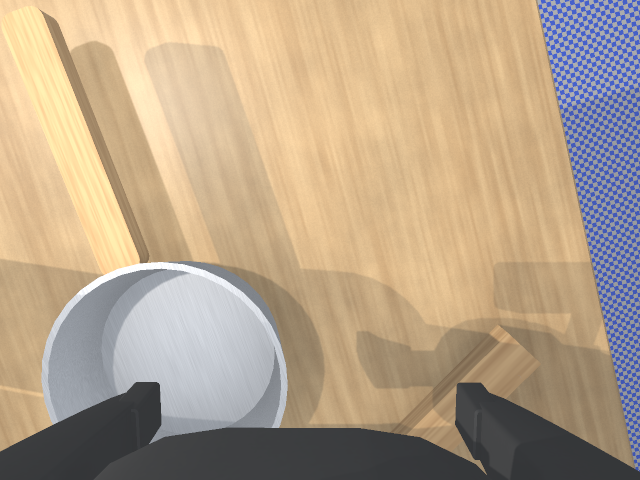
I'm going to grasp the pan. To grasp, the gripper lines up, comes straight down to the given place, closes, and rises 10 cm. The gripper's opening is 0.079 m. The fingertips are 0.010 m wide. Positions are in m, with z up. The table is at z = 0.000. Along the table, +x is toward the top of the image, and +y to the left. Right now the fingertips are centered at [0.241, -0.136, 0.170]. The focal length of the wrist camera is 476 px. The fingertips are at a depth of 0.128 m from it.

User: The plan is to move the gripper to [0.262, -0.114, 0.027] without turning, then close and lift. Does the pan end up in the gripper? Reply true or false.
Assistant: false
